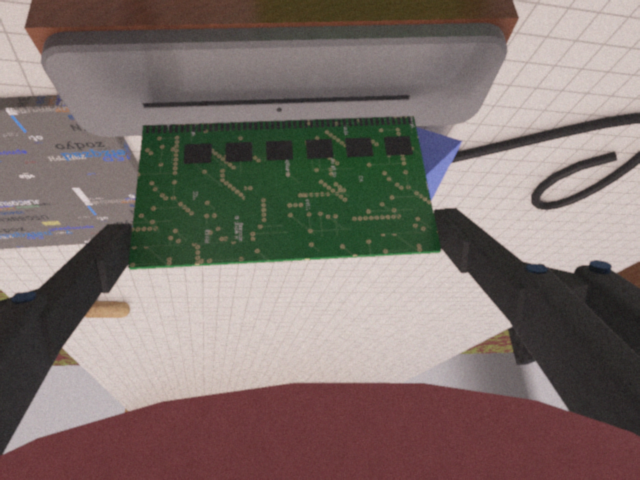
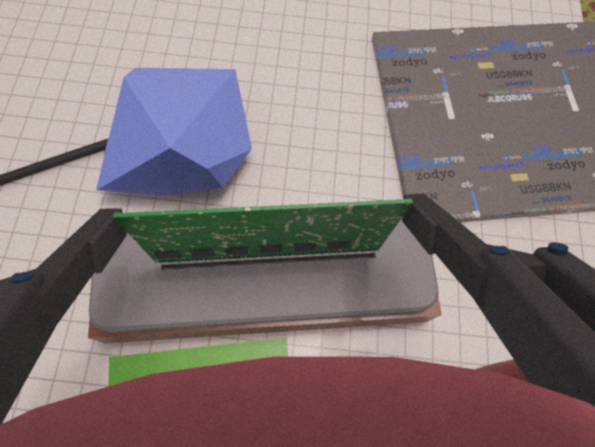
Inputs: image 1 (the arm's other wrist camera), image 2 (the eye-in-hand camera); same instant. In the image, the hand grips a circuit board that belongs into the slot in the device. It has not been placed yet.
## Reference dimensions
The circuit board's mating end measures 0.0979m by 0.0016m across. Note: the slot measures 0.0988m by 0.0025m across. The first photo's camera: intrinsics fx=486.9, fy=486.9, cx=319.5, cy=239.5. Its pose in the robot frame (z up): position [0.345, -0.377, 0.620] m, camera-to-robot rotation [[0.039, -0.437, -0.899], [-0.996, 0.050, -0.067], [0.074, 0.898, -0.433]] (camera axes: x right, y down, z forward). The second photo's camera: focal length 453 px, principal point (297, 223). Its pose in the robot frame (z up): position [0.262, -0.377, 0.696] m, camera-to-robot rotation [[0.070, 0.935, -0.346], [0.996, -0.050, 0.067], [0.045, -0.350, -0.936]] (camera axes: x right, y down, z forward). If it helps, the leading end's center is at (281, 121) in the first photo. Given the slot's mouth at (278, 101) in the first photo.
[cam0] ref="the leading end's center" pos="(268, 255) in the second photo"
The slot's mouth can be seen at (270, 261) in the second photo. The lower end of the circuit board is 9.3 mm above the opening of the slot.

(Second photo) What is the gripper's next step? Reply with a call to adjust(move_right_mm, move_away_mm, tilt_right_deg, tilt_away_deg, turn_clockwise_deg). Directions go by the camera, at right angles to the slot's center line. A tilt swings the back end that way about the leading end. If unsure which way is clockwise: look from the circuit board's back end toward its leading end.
adjust(0.5, 0.0, 0, 0, 0)
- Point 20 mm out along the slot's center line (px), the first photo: (280, 145)
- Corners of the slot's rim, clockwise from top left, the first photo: (146, 103), (405, 95), (404, 100), (148, 108)
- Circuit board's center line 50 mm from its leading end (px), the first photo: (287, 245)
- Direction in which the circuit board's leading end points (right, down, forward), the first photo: [-0.08, -0.90, 0.43]
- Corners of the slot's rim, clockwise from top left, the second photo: (165, 264), (371, 252), (372, 258), (164, 269)
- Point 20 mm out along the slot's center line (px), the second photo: (269, 248)
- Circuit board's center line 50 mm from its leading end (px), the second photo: (266, 213)
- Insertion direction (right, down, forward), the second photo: [-0.05, 0.35, 0.94]
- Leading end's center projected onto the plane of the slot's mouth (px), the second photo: (269, 261)
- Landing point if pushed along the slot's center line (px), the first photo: (280, 101)
